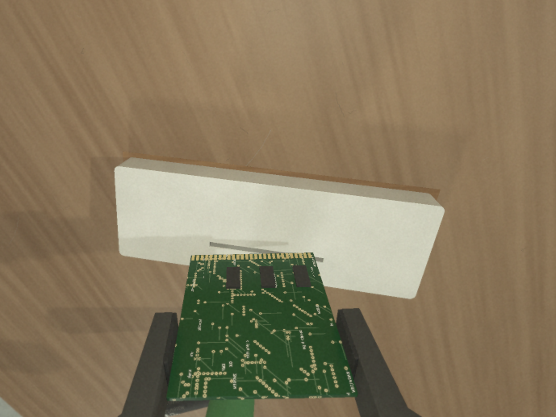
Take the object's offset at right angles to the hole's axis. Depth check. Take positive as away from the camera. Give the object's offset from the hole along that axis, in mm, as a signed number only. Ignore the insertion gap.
-5.1
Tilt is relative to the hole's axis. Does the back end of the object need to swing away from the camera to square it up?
No
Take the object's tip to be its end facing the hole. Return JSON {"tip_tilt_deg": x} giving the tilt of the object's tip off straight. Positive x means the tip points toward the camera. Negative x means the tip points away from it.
{"tip_tilt_deg": 5}
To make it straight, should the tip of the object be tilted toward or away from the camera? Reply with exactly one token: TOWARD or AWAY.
AWAY
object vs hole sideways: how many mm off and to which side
6.0 mm, left
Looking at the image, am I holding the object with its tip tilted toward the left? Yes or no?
Yes
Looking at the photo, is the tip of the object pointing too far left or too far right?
It's pointing too far left.
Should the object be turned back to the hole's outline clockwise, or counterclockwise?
clockwise
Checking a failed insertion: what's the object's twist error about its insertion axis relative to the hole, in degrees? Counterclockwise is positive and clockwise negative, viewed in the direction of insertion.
5°
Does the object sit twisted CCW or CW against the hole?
It sits twisted 5° CCW.
